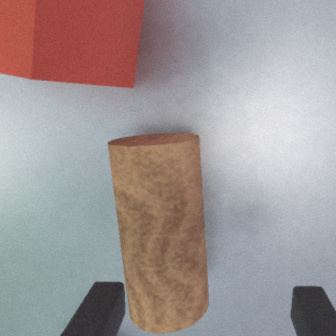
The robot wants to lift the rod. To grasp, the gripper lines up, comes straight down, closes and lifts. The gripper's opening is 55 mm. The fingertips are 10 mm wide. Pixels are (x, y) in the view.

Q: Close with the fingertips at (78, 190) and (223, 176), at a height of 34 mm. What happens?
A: It slips out of the fingers as they lift.
